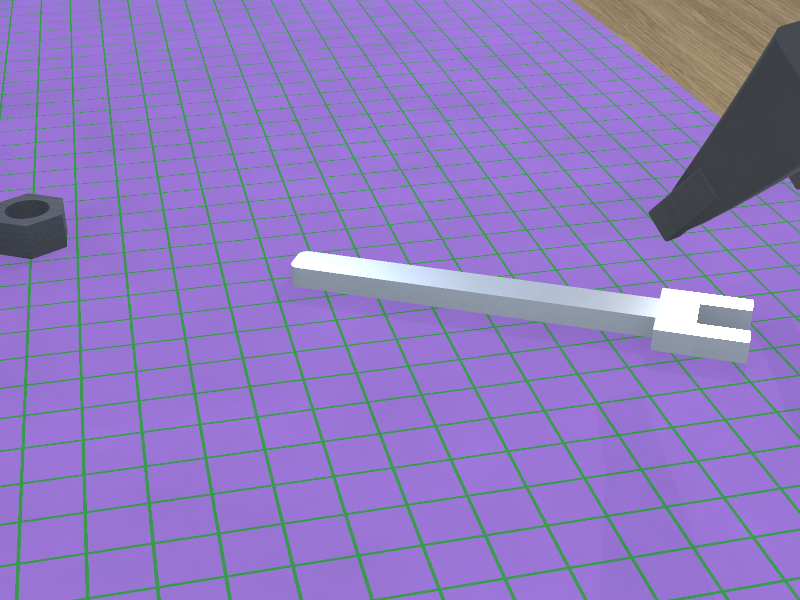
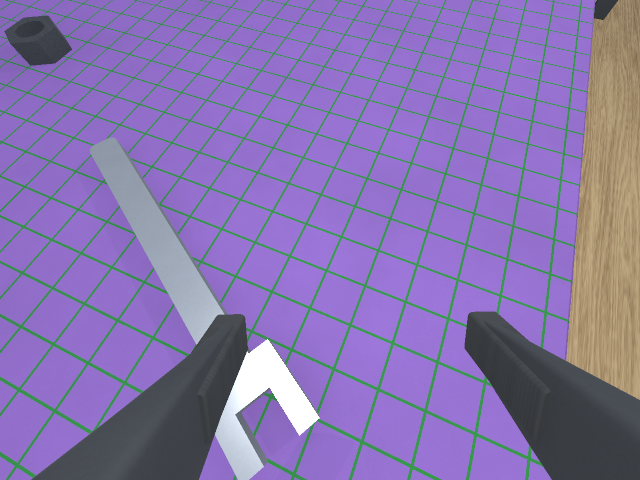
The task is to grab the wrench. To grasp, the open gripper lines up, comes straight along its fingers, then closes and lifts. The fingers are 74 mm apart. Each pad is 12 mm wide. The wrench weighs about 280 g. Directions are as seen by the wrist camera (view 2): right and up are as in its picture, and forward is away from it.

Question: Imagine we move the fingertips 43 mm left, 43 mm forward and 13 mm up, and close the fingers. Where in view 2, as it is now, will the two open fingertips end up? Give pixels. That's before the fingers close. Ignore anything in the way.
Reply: [178, 278] and [331, 276]

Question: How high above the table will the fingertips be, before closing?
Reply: 10 mm

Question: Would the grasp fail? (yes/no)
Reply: yes

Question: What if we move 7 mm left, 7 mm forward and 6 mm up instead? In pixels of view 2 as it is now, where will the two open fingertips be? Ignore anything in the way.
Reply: [231, 310] and [436, 308]

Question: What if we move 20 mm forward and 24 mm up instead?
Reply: [258, 257] and [441, 255]

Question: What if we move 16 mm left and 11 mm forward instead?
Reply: [210, 324] and [408, 322]
